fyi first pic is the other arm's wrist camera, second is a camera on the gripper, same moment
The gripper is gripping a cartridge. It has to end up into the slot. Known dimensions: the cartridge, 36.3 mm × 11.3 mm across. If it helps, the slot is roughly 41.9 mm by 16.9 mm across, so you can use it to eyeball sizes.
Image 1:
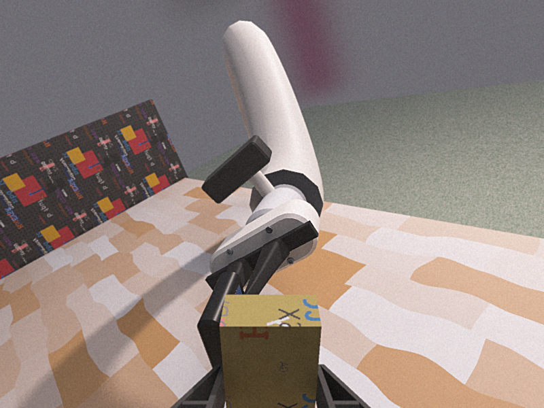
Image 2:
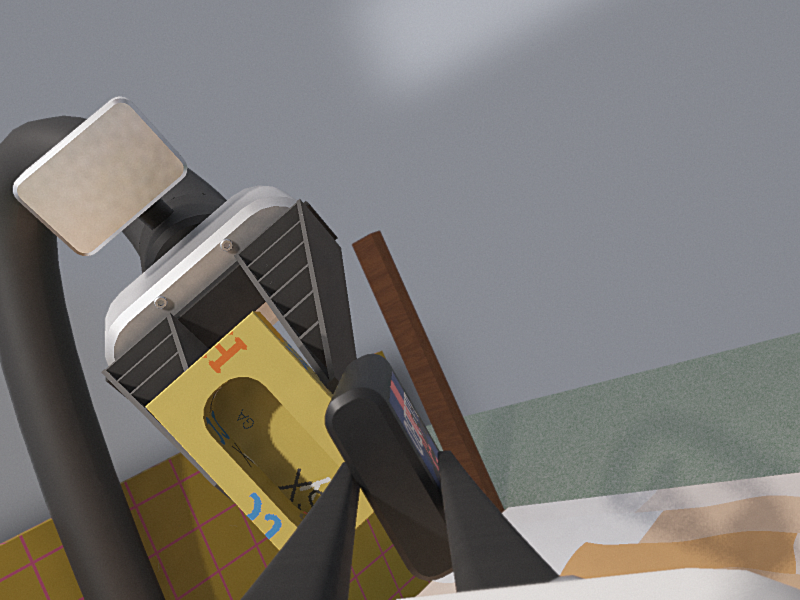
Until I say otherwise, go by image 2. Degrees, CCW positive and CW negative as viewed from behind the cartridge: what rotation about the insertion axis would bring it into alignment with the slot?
12°

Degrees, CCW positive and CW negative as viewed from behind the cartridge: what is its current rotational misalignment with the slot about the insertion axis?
-12°

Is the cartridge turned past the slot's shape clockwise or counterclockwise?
clockwise

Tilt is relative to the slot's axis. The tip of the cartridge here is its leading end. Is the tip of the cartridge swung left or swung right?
It's swung right.

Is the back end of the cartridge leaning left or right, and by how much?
Left, 6°

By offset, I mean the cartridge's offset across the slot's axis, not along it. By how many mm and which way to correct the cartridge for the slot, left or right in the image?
27.4 mm left

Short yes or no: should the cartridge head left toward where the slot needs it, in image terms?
Yes

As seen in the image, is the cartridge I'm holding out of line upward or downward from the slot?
upward

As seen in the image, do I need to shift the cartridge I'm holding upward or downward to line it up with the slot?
downward

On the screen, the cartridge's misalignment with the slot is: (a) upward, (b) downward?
(a) upward

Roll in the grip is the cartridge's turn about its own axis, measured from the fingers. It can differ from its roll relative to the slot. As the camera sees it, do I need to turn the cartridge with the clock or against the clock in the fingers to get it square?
with

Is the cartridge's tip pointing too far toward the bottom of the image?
No

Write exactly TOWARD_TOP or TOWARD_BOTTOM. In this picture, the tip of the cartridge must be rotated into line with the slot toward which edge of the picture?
TOWARD_BOTTOM
